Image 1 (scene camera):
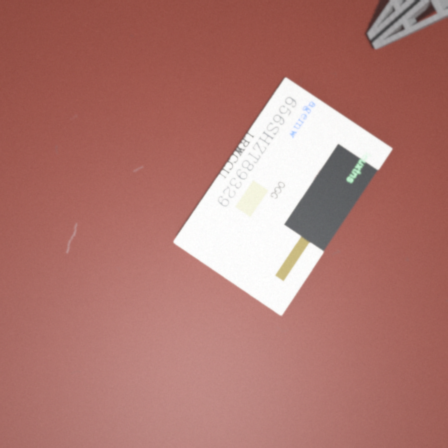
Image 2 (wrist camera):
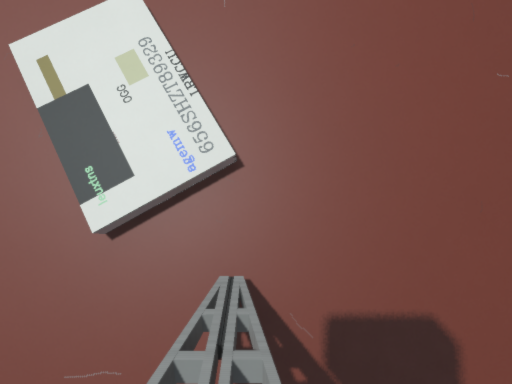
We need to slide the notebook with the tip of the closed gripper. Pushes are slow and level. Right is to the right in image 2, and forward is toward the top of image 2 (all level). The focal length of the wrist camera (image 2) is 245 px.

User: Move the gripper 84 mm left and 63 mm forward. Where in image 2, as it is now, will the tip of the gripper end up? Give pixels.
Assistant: (85, 164)

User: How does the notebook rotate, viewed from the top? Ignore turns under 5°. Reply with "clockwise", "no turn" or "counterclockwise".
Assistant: clockwise

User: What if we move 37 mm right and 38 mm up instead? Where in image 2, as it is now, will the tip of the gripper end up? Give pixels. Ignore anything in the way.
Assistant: (323, 298)

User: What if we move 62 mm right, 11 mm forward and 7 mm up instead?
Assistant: (356, 260)
